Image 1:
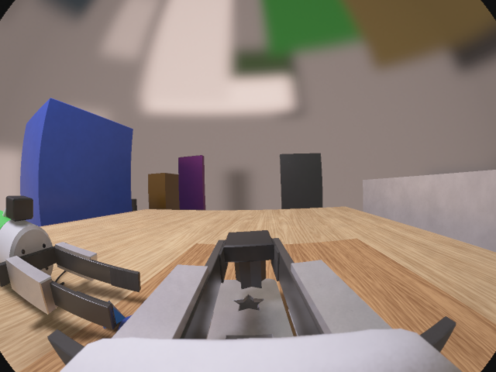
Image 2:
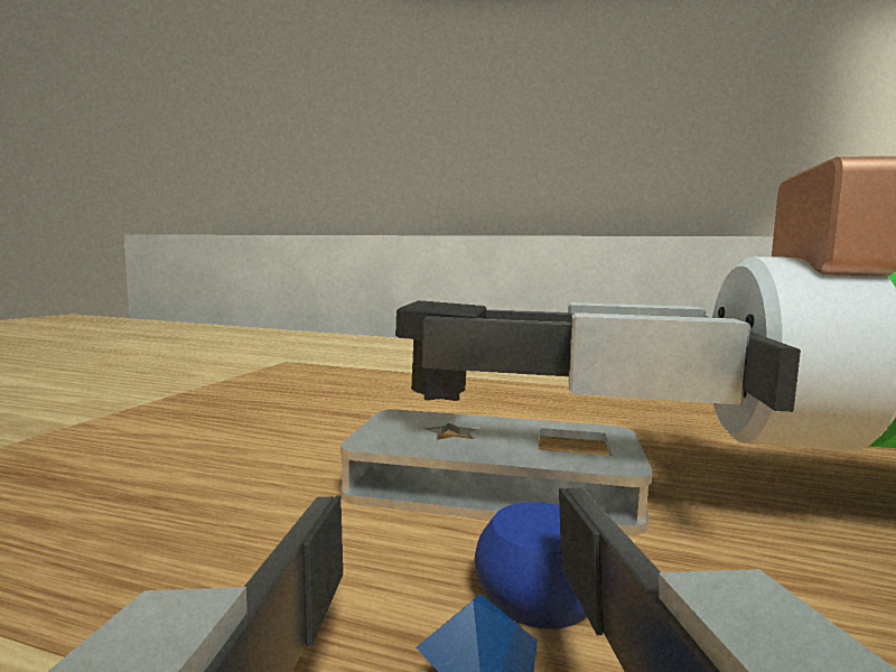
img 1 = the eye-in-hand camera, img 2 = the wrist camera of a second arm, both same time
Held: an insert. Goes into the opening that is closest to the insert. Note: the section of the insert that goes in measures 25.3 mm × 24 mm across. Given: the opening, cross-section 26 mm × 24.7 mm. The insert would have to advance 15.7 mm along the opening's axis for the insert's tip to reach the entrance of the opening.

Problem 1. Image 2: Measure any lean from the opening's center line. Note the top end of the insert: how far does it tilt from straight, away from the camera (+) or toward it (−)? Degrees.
-2°

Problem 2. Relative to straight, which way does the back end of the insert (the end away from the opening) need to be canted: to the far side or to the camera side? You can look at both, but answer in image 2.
Far side

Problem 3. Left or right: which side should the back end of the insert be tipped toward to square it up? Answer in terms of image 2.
Left

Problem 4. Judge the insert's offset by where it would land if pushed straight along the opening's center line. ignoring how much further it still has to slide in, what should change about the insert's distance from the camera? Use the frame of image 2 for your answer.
make it closer

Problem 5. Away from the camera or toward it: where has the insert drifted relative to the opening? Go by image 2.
Away from it

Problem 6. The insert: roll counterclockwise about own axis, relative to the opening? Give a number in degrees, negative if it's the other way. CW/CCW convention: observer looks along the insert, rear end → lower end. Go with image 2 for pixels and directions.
0
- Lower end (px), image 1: (251, 282)
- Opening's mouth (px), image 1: (248, 302)
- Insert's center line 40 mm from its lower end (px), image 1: (248, 237)
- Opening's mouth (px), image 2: (452, 431)
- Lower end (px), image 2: (439, 394)
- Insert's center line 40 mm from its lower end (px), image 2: (444, 308)
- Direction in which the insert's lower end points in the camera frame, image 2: [-0.06, 0.98, 0.18]
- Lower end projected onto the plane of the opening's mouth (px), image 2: (438, 428)
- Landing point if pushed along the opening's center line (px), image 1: (251, 298)
